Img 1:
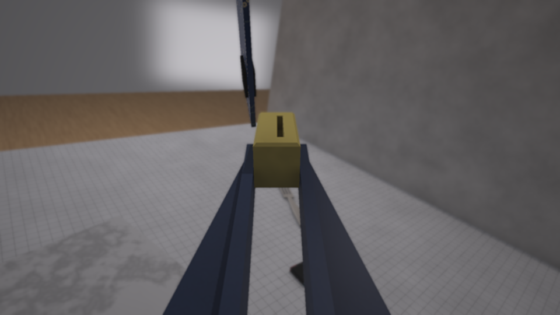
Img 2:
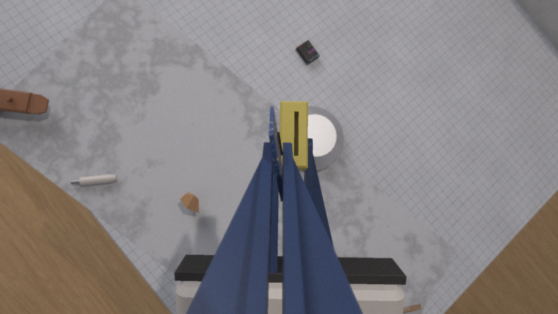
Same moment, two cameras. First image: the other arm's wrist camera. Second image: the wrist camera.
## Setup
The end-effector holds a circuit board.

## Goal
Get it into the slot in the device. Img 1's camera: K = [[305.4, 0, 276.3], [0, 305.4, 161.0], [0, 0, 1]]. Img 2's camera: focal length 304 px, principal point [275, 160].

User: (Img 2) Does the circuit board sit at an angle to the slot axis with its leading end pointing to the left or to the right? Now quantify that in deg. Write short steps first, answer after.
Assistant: Leading end at [275, 129]
50 mm back along its center line: [276, 159]
If it were straight, that would be at [276, 97]
The difference has a component of 0.8 px to the right
At about 2.81 px/mm, that's 0.8 / 2.81 = 0.3 mm
Its tail end leans asin(0.3 / 50) = 0° that way
=> 0°

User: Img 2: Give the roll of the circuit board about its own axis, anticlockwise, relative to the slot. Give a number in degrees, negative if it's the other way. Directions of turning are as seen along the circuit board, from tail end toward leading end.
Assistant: 11

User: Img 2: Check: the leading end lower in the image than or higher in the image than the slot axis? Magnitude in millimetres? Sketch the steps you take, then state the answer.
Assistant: Leading end at [275, 129], slot at [296, 133]
Gap along the axis ≈ 7.6 mm
Pushed straight in, it lands at [275, 132]
Its miss has a component of 1.2 px toward the top of the picture
Scale that way ≈ 1.82 px/mm
Offset = 1.2 / 1.82 = 0.7 mm
=> 0.7 mm higher

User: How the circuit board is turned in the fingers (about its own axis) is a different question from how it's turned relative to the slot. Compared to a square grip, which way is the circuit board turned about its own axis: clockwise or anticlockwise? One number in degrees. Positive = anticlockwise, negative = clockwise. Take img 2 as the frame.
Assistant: 10

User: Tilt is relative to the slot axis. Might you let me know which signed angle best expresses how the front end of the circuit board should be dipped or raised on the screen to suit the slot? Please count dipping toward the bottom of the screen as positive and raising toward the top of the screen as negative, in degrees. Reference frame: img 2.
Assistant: +26°

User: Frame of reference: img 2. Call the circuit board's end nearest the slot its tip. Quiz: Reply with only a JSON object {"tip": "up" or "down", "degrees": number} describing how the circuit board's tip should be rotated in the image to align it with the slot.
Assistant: {"tip": "down", "degrees": 26}

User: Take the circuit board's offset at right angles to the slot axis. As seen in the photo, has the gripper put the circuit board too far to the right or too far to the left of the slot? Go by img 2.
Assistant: It has put it too far to the left.
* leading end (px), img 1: [249, 104]
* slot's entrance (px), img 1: [280, 125]
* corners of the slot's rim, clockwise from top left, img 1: [277, 115], [282, 115], [283, 136], [277, 136]
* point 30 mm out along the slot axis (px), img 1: [280, 38]
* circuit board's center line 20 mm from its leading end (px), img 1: [245, 54]
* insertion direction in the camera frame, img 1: [0.00, 0.91, 0.43]
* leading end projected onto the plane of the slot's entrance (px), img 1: [250, 124]

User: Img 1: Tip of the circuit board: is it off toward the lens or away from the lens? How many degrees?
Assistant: Away from the lens, 26°
